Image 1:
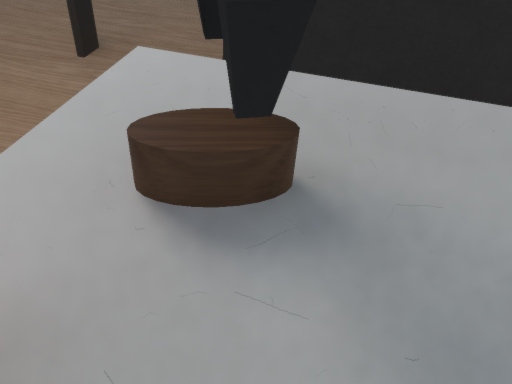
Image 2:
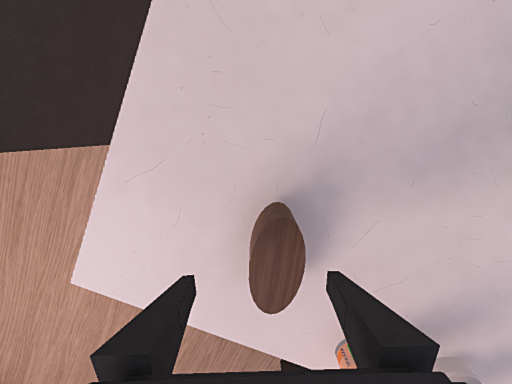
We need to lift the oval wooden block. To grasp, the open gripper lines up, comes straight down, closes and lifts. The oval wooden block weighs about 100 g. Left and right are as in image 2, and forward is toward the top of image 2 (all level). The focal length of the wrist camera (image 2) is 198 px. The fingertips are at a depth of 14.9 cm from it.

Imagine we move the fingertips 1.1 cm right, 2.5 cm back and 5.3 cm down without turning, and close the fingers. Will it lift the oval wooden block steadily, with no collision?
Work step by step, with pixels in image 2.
Open fingertips: (222, 267) and (316, 264)
Their height above the table: 1.8 cm
Way in: clear.
The fingers overlap it by 2.3 cm from their tips.
Width at the pads: 5.1 cm
Once gripped, the pads press on it about 5° from head-on.
Weight: about 100 g
Center of mass: (274, 256), 1.3 cm horizontally from the middle of where it's gripped
The pads can hold that.
Answer: Yes

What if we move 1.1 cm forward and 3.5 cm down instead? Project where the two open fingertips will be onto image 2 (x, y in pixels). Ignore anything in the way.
(205, 246) and (314, 243)

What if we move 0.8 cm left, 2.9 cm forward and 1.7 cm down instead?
(188, 238) and (312, 234)
